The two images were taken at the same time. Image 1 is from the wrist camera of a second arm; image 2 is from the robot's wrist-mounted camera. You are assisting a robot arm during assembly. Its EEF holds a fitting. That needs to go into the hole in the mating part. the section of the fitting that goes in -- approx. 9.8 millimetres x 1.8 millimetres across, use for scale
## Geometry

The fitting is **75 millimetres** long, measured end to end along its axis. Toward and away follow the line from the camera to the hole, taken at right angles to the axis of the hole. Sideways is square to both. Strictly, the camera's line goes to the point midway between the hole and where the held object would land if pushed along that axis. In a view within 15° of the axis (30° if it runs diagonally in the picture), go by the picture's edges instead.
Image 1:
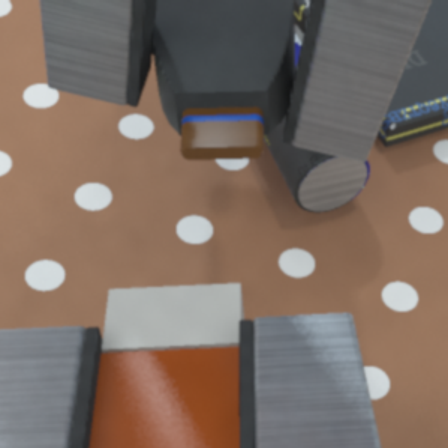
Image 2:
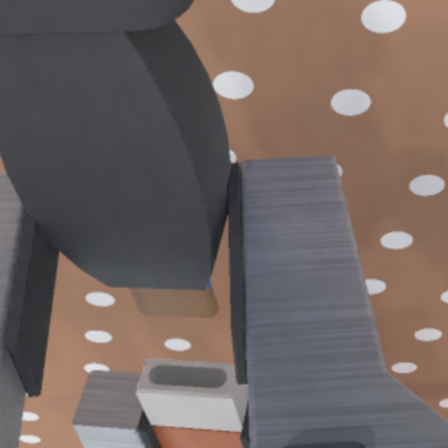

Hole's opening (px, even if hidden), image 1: (178, 303)
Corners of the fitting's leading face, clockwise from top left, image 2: (143, 303), (218, 306), (215, 318), (139, 315)
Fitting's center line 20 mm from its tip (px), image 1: (224, 60)
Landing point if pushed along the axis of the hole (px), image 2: (214, 404)
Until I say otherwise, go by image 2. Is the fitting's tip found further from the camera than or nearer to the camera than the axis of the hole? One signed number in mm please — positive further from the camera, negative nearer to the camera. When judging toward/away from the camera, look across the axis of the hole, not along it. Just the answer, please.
-6.0
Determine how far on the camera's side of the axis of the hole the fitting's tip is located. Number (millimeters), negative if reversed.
6.0
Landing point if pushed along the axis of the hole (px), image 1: (219, 272)
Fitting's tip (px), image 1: (221, 153)
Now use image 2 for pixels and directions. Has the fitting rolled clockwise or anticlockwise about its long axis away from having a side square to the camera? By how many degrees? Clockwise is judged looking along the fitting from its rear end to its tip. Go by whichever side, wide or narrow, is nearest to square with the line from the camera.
29° clockwise
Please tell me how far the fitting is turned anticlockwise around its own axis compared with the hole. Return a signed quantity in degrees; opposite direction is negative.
1
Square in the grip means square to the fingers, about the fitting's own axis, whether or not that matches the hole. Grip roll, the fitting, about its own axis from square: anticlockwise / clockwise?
Clockwise
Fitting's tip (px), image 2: (178, 310)
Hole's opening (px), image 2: (187, 376)
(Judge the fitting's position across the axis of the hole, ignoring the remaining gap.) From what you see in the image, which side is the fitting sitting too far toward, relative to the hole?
The right
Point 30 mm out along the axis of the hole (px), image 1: (188, 136)
